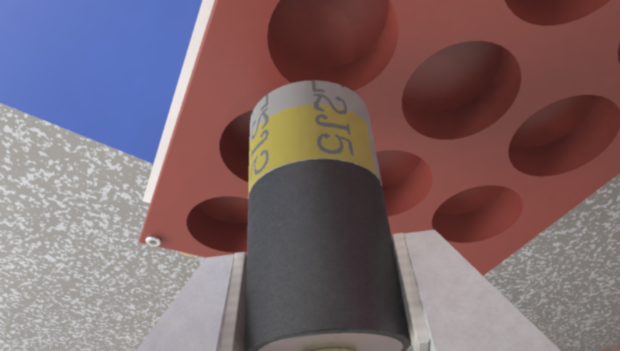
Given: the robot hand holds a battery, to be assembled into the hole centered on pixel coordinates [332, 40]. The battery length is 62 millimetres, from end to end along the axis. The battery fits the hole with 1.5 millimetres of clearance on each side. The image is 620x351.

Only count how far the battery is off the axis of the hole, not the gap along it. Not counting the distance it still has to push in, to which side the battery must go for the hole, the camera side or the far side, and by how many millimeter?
To the camera side, 16.9 mm.
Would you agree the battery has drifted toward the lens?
No
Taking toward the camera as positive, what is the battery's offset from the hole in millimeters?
-16.9 mm
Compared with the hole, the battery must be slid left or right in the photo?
Right
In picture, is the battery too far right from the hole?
No
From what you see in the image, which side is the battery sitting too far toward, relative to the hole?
The left
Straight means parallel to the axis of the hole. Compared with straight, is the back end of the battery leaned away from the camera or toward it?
Away from the camera
